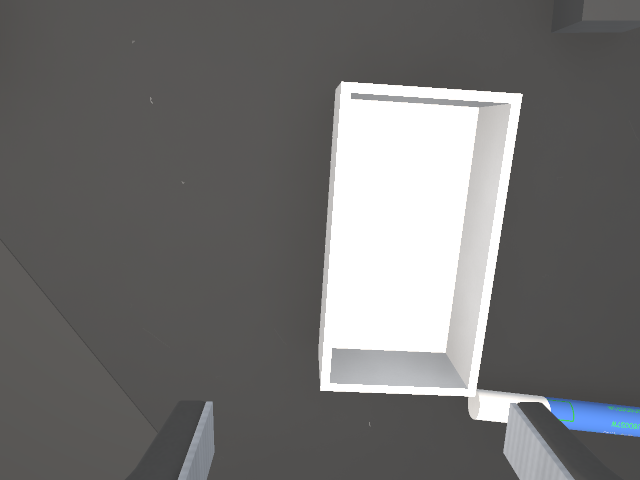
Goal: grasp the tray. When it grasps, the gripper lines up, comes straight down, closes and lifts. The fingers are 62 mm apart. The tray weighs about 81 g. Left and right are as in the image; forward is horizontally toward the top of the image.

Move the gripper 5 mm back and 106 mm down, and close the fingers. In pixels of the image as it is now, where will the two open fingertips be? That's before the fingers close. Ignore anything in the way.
[261, 283] and [402, 285]

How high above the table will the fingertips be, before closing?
41 mm

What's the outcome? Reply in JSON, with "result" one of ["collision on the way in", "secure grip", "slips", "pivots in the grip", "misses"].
{"result": "misses"}

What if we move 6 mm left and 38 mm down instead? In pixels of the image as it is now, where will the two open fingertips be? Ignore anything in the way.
[217, 344] and [429, 345]

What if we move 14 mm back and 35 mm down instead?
[239, 395] and [451, 396]
